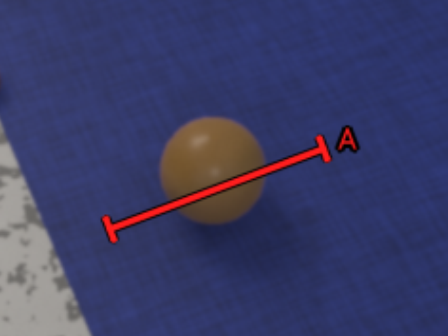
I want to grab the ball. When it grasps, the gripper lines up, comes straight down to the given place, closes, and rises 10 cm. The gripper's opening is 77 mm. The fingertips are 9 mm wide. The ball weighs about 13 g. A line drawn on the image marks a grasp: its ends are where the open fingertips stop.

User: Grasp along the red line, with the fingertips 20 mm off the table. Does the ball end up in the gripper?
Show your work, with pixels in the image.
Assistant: Open fingertips: (109, 229) and (323, 148)
Way in: clear.
The fingers overlap it by 14 mm from their tips.
Width at the pads: 31 mm
Once gripped, the pads press on it about 20° from head-on.
Weight: about 13 g
Center of mass: (213, 171), 9 mm horizontally from the middle of where it's gripped
The pads can hold that.
Answer: Yes
